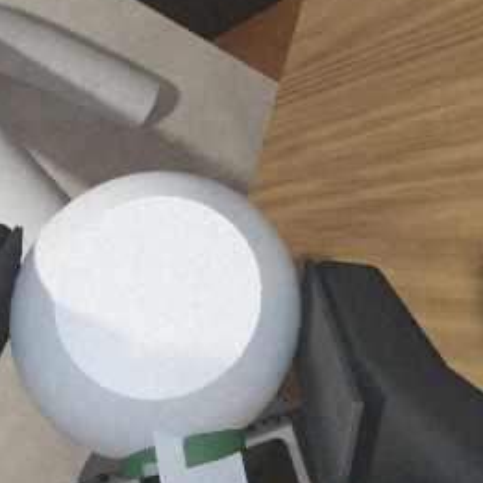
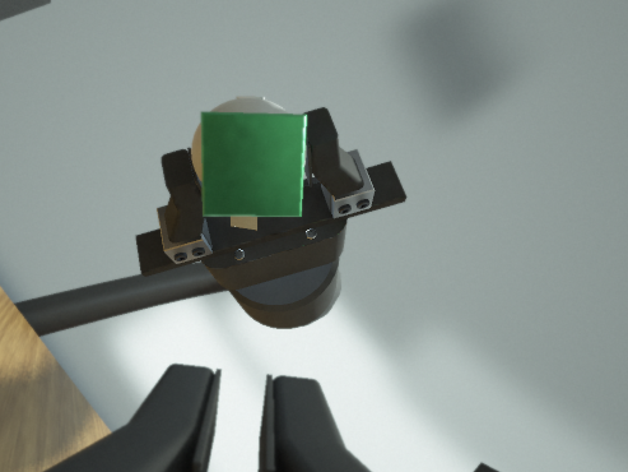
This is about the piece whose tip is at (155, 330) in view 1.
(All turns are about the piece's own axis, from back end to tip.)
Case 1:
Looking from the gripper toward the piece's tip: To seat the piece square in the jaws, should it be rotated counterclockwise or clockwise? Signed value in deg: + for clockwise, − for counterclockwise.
+17

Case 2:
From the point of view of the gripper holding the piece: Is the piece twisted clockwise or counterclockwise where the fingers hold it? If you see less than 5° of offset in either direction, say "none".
counterclockwise
